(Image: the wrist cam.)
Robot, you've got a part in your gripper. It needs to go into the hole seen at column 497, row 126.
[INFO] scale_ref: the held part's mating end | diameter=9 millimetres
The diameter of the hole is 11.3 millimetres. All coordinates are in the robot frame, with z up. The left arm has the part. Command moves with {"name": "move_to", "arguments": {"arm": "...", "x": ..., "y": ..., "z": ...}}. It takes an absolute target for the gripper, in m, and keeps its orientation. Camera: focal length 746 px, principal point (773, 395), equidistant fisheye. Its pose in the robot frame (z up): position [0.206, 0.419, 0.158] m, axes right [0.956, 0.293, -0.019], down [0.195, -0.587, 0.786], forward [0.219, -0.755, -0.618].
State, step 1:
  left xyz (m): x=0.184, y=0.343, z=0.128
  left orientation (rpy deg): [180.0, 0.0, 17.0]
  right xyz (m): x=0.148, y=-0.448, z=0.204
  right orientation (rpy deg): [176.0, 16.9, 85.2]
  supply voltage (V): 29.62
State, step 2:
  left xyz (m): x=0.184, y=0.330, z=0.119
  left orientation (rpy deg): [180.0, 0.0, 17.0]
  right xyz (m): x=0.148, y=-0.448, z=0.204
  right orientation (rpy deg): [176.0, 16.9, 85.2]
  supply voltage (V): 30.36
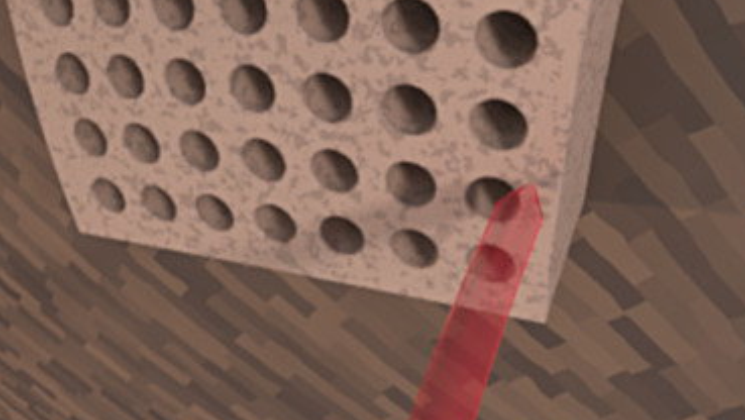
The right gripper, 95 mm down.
{"name": "move_to", "arguments": {"arm": "right", "x": 0.148, "y": -0.448, "z": 0.109}}
